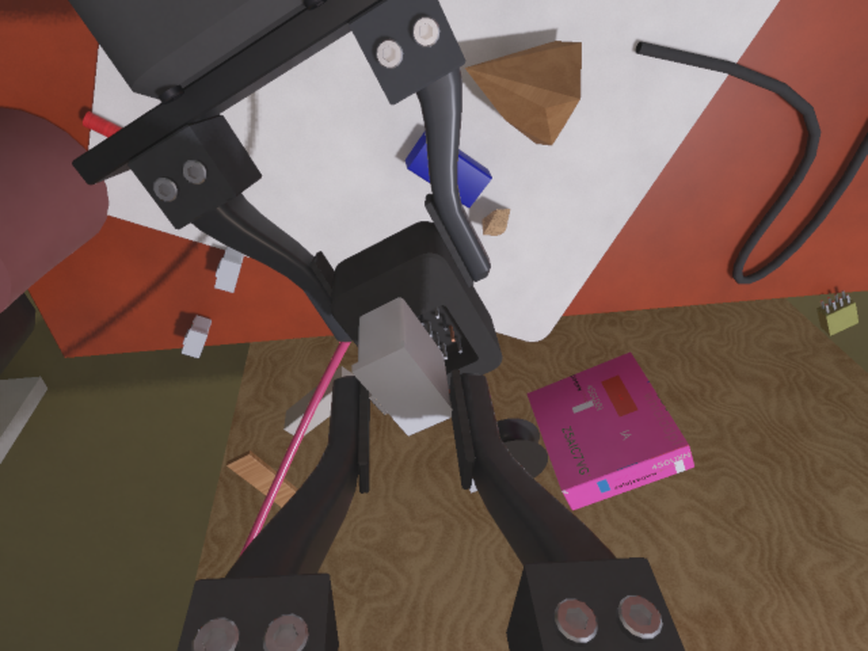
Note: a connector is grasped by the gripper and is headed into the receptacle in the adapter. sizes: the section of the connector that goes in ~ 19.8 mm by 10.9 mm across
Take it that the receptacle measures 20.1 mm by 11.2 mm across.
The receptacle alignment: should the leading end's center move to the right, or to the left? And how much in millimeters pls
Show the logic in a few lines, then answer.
Leading end at (402, 337), receptacle at (442, 342)
Gap along the axis ≈ 8.3 mm
Pushed straight in, it lands at (401, 315)
Its miss has a component of 37.9 px to the left
Scale that way ≈ 4.19 px/mm
Offset = 37.9 / 4.19 = 9.0 mm
Answer: right, 9.0 mm

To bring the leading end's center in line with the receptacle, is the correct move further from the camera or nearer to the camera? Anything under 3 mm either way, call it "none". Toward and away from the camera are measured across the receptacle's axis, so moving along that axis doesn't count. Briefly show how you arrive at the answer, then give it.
Leading end at (402, 337), receptacle at (442, 342)
Gap along the axis ≈ 8.3 mm
Pushed straight in, it lands at (401, 315)
Its miss has a component of 31.5 px nearer to the camera
Scale that way ≈ 3.29 px/mm
Offset = 31.5 / 3.29 = 9.6 mm
Answer: further

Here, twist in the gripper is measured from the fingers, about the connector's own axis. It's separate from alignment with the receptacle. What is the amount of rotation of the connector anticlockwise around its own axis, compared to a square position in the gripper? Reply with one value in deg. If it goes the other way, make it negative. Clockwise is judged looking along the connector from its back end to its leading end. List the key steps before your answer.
Across its leading end, its midline runs from (381, 347) to (424, 326)
Square in the fingers, that would run from (378, 337) to (427, 336)
So it's rolled about 31° anticlockwise
Answer: 31

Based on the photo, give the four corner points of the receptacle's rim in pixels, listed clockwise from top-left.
(402, 323), (444, 303), (480, 359), (440, 376)

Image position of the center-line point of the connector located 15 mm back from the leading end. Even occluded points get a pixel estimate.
(405, 384)

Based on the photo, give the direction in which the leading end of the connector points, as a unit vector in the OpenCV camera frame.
[-0.07, -0.61, 0.79]

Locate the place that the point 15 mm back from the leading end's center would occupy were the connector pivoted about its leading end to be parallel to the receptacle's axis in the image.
(405, 384)
